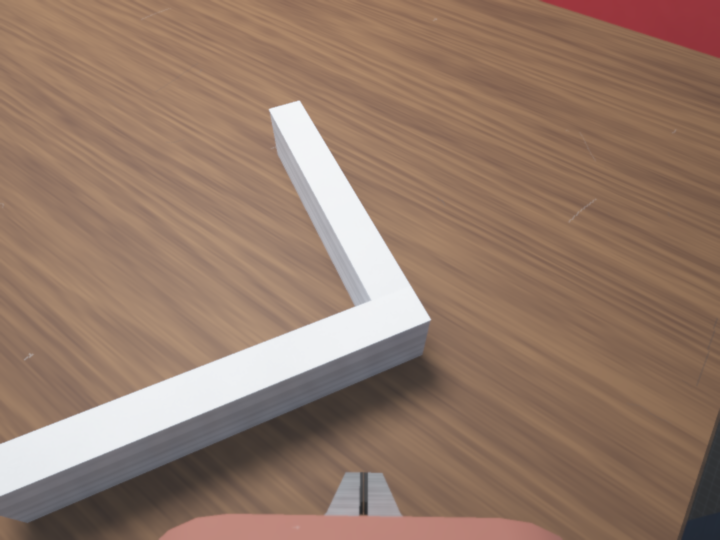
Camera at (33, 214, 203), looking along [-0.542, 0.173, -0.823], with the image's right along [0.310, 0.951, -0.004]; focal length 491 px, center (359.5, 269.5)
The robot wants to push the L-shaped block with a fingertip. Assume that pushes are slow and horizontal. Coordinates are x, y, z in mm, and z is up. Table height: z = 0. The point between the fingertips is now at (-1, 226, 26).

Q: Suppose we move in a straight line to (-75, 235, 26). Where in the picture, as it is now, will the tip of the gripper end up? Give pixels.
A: (329, 295)

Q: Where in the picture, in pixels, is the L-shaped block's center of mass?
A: (281, 301)

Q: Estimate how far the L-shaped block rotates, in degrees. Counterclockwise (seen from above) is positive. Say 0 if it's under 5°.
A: 10

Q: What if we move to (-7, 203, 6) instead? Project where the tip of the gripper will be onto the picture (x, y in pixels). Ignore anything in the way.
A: (298, 495)
